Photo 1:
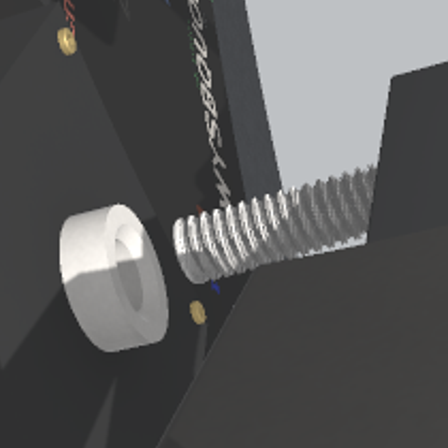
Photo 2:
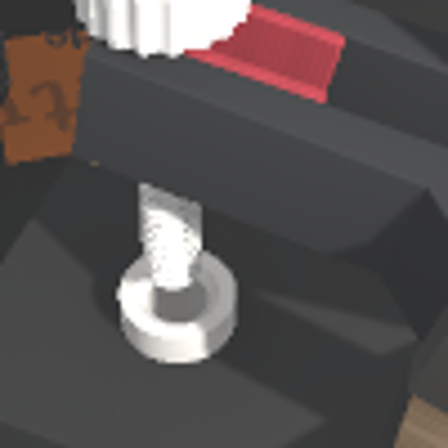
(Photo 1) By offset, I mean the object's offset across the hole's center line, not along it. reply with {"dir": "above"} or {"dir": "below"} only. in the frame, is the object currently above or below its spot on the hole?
{"dir": "above"}
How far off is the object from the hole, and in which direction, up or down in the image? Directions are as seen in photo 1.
1 mm up
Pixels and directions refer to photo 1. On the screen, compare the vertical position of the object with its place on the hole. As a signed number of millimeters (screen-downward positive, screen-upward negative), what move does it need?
+1 mm
